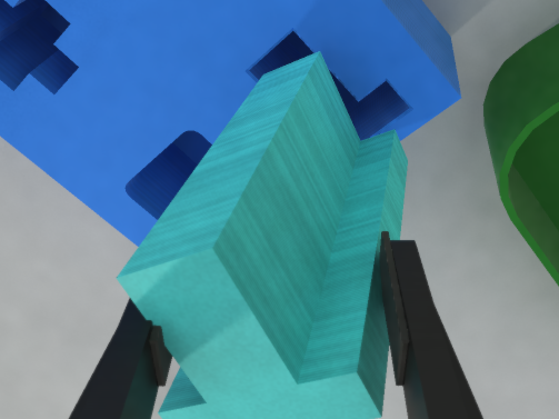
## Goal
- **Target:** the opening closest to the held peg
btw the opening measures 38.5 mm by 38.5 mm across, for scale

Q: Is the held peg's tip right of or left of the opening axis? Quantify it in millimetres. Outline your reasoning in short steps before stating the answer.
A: Tip at x=320, y=124, opening at x=316, y=100
Gap along the axis ≈ 10.0 mm
Pushed straight in, it lands at x=324, y=108
Its miss has a component of 9.5 px right
Scale that way ≈ 3.42 px/mm
Offset = 9.5 / 3.42 = 2.8 mm
So: right, 2.8 mm
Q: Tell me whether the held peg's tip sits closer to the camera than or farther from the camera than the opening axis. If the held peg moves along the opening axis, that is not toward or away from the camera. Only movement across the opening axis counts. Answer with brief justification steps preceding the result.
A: Tip at x=320, y=124, opening at x=316, y=100
Gap along the axis ≈ 10.0 mm
Pushed straight in, it lands at x=324, y=108
Its miss has a component of 5.8 px farther from the camera
Scale that way ≈ 3.12 px/mm
Offset = 5.8 / 3.12 = 1.9 mm
So: farther
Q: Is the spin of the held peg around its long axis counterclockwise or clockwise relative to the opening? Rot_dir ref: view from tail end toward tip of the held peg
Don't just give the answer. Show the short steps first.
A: Across its tip, its midline runs from x=291, y=62 to x=347, y=180
Matched to the opening, that would run from x=274, y=73 to x=363, y=172
So it's rolled about 17° clockwise
So: clockwise
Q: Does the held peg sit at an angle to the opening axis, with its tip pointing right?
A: yes
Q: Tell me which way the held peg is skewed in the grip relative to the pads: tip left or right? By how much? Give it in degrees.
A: right, 10°
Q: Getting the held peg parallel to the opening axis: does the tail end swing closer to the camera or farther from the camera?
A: farther
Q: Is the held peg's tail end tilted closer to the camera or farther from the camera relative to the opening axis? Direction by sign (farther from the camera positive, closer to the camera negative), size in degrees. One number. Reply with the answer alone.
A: -3
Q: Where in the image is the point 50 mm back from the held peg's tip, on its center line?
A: x=282, y=218
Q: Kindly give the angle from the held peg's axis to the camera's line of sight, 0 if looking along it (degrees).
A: 25°
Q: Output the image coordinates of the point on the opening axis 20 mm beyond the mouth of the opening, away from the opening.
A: x=307, y=132
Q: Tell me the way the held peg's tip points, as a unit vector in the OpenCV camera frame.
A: [0.17, -0.53, 0.83]
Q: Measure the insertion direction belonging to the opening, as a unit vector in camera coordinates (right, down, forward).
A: [0.11, -0.58, 0.81]
